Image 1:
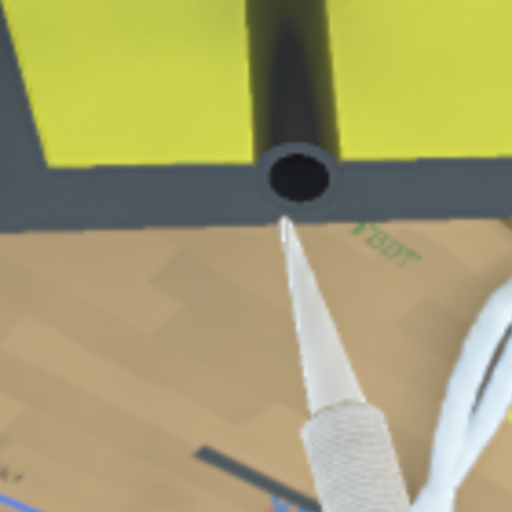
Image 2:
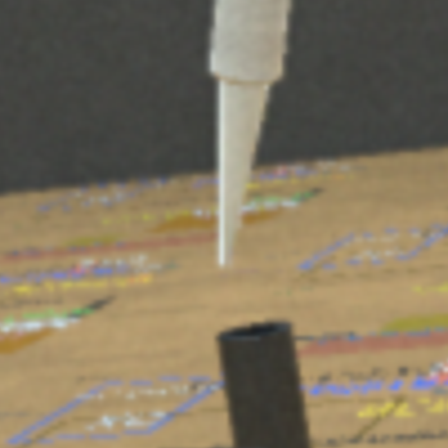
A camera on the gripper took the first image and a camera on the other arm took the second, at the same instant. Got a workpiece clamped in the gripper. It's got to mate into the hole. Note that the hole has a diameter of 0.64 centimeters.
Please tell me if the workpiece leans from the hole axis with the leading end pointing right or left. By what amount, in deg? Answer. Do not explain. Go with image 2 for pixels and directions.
14° left
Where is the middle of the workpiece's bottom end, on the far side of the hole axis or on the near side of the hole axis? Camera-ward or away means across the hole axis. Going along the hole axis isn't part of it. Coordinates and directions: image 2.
Far side
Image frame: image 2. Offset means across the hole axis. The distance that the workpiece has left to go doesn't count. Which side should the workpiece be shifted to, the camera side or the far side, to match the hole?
The camera side, 0.9 mm.
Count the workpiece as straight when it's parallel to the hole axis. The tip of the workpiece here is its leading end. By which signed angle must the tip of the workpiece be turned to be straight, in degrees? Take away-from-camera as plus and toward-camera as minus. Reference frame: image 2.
-10°
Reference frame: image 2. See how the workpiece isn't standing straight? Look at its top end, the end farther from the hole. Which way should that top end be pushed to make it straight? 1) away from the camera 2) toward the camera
1
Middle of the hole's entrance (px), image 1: [299, 178]
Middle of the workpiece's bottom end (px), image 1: [284, 221]
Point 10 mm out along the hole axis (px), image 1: [304, 245]
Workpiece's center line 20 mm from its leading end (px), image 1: [334, 394]
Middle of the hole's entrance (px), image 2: [254, 330]
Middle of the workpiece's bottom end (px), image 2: [225, 264]
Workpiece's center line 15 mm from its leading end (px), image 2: [238, 142]
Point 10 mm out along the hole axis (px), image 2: [241, 247]
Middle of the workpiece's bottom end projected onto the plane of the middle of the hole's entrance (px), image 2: [235, 331]
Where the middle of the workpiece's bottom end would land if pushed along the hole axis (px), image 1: [281, 166]
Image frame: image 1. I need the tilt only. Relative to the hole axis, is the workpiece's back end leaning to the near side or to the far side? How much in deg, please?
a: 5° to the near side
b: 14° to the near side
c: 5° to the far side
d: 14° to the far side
d
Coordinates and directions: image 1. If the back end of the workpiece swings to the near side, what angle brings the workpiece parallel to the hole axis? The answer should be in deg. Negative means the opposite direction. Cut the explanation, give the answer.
14
